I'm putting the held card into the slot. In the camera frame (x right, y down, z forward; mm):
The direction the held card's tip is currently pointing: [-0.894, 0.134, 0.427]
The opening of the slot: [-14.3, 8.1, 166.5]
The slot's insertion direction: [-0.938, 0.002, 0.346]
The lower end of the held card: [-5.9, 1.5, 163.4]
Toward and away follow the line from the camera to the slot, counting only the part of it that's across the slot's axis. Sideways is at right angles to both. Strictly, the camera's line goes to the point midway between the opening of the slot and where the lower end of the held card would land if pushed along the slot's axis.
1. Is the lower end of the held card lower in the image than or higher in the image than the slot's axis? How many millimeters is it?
7 mm higher
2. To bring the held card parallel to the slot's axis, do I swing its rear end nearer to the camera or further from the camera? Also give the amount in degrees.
5 deg further
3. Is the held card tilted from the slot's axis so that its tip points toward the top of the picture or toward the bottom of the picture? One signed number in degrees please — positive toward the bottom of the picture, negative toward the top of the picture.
7
